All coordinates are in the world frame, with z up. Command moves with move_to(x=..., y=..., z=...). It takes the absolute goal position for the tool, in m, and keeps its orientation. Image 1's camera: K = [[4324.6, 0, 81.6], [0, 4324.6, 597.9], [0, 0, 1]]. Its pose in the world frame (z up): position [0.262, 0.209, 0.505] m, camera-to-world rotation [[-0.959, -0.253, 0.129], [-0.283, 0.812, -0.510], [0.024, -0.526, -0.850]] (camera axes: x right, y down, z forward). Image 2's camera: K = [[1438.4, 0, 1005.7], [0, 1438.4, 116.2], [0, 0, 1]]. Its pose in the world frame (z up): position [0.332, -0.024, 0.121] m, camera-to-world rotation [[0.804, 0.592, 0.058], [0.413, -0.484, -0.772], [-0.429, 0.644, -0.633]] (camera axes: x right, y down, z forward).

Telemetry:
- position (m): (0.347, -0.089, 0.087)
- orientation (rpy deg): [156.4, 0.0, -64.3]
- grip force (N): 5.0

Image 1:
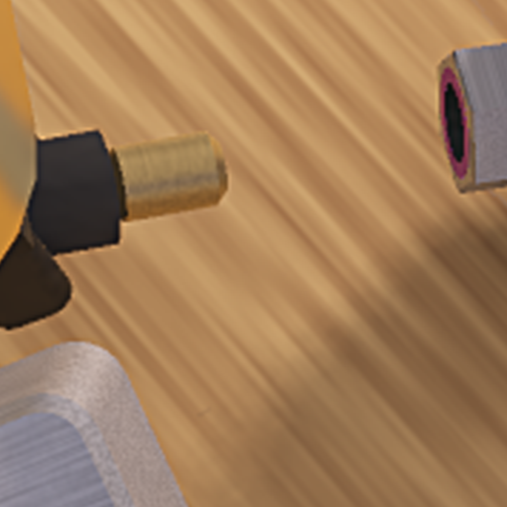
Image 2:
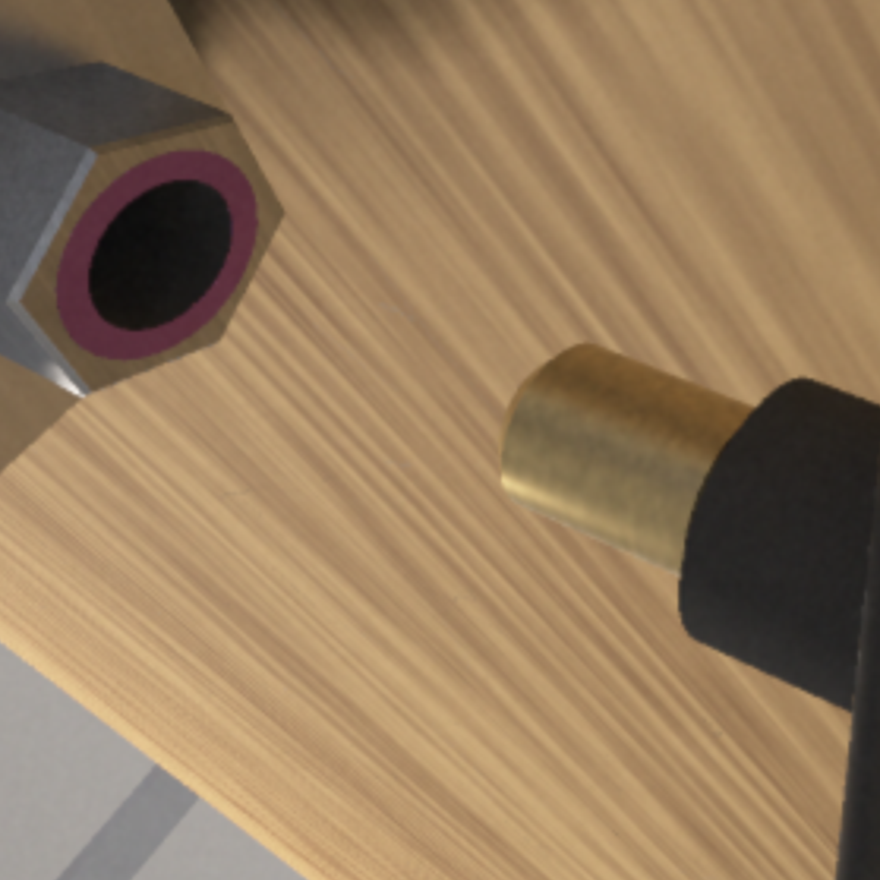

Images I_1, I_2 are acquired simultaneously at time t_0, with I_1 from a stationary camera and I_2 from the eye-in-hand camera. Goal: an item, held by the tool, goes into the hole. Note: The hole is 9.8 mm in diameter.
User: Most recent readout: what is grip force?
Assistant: 5.0 N
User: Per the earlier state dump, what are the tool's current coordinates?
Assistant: (0.347, -0.089, 0.087)
